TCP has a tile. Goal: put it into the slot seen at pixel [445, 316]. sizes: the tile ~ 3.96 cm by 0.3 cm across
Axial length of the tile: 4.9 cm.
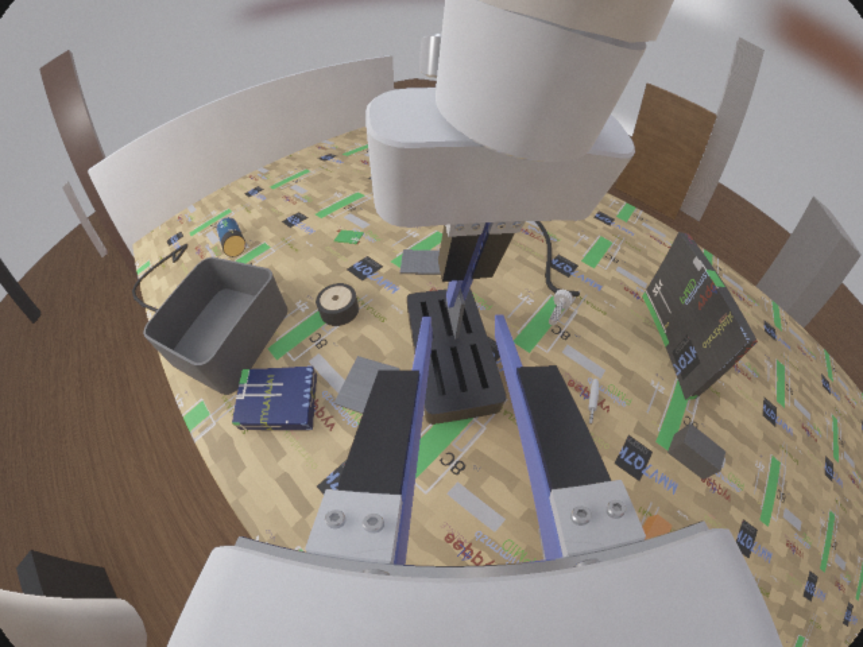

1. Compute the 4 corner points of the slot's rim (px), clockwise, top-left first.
(438, 300), (443, 299), (453, 335), (447, 336)
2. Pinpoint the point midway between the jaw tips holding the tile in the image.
(454, 300)
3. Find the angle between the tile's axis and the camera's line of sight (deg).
34°
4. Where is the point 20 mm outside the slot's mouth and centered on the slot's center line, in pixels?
(446, 301)
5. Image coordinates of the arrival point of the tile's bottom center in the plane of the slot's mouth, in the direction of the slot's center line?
(451, 320)
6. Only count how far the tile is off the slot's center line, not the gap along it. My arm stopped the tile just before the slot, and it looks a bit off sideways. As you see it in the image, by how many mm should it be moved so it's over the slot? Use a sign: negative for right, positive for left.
+6 mm
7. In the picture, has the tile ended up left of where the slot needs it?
No
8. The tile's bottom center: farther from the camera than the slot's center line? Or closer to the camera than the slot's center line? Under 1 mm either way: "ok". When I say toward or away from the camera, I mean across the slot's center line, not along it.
Closer
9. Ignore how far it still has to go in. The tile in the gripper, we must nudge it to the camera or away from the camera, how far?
Away from the camera, 4 mm.
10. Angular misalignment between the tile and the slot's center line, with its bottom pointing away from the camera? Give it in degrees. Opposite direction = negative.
+6
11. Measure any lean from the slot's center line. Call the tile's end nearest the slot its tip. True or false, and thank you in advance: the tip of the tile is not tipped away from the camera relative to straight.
False
